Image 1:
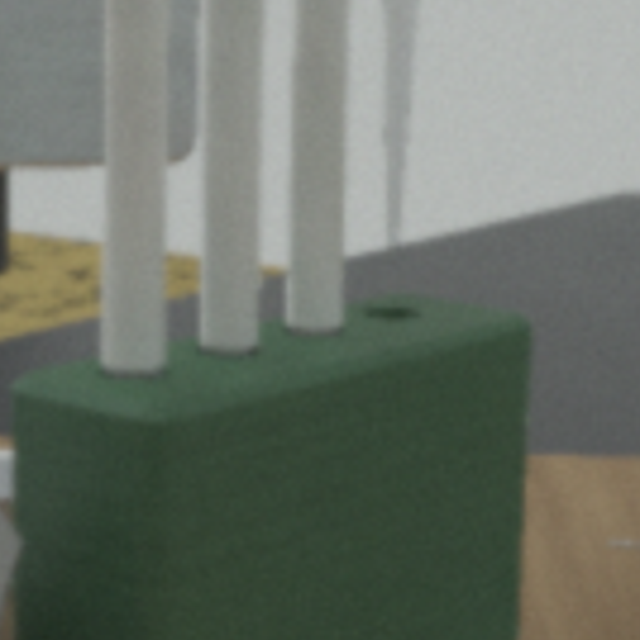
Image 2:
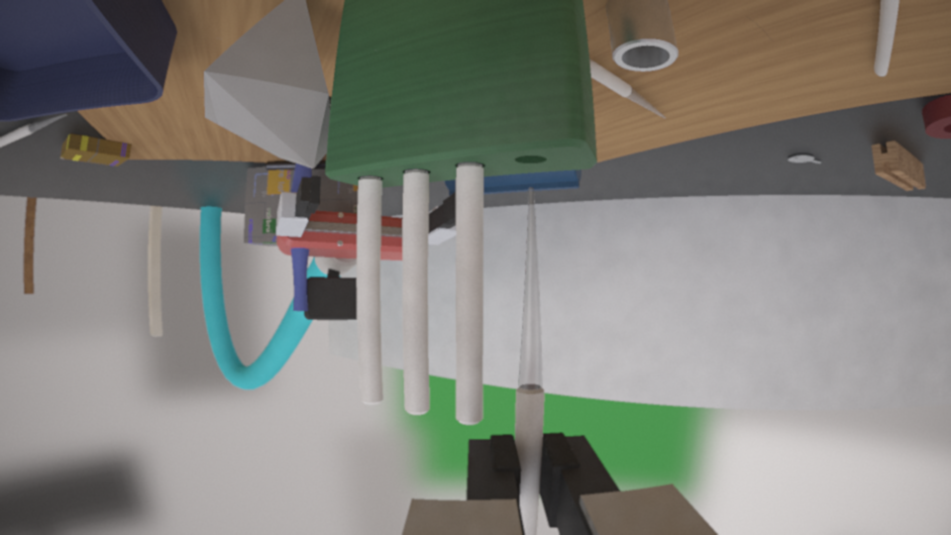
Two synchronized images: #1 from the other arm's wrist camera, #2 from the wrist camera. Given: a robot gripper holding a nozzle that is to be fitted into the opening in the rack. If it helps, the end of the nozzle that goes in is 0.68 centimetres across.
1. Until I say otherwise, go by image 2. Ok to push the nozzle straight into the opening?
Yes. It's lined up and straight, so push it straight in.
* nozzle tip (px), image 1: [392, 261]
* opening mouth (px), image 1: [390, 313]
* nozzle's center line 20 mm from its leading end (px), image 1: [396, 128]
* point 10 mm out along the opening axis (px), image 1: [392, 248]
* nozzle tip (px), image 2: [531, 188]
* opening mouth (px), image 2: [530, 159]
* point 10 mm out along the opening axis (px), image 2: [531, 195]
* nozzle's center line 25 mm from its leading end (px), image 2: [531, 281]
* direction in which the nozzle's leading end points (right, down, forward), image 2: [0.00, -1.00, 0.00]
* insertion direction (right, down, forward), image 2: [0.00, -1.00, 0.00]
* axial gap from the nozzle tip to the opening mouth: 8 mm
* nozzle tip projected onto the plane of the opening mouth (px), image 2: [530, 159]
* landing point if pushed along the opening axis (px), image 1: [390, 313]
